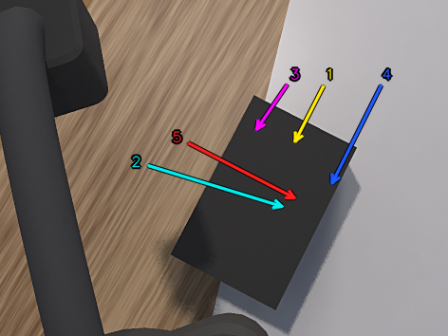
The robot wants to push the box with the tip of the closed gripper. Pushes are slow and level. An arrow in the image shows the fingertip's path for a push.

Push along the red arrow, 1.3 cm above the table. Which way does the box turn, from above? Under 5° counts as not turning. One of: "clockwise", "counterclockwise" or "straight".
clockwise
